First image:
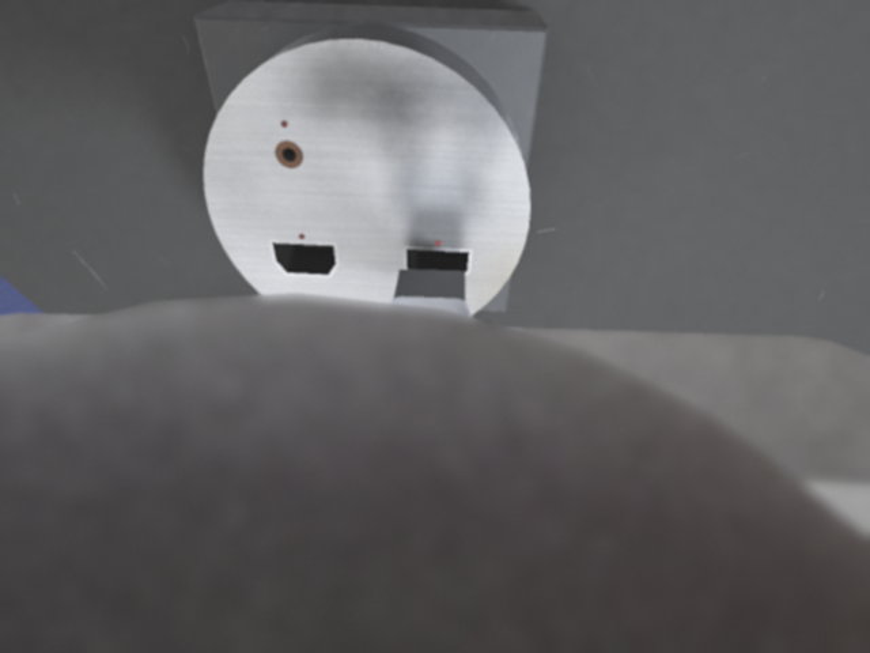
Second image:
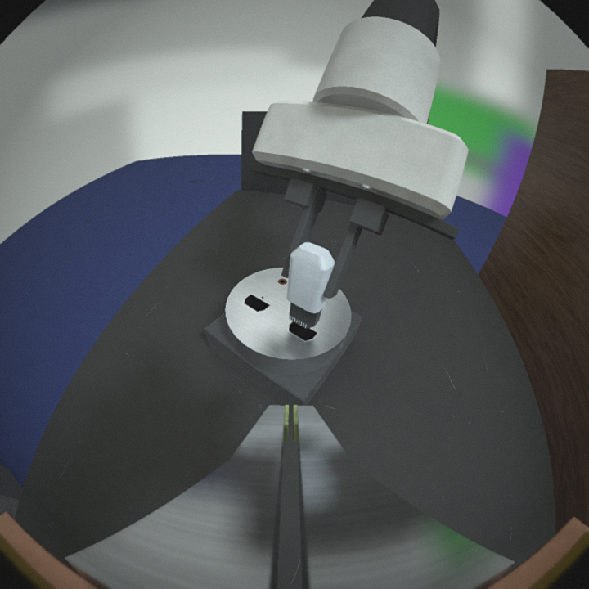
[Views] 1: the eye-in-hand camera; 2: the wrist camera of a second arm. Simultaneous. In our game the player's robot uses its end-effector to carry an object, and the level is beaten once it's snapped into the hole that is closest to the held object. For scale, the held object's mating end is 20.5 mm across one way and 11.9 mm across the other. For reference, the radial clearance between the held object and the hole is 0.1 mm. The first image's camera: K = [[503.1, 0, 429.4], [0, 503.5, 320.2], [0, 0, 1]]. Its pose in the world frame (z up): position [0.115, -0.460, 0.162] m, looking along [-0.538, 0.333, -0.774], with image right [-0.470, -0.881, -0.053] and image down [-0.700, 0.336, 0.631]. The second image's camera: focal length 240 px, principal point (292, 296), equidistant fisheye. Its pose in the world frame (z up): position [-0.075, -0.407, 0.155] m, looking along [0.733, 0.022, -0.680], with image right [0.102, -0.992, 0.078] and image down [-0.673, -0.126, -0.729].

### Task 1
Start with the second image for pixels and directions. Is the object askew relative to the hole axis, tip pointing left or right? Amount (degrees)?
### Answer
left, 0.6°

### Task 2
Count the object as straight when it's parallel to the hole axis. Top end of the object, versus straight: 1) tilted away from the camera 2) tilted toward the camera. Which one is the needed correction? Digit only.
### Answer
2

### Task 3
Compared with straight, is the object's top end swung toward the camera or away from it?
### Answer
The top end is swung away from the camera.

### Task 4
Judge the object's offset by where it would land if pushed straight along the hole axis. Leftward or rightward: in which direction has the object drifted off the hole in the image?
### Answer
Leftward
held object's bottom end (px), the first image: (432, 285)
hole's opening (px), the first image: (437, 265)
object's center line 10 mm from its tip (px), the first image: (430, 304)
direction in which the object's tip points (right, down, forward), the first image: [0.06, -0.60, 0.80]
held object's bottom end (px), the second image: (302, 319)
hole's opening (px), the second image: (301, 331)
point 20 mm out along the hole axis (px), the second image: (304, 312)
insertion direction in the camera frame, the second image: [-0.08, 0.73, 0.68]
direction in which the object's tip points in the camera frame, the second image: [-0.09, 0.75, 0.65]
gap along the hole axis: 12.1 mm
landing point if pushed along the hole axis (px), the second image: (300, 330)
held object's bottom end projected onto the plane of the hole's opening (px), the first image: (434, 265)

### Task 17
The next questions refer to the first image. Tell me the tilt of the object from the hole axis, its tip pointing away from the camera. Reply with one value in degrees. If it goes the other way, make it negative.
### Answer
2.1
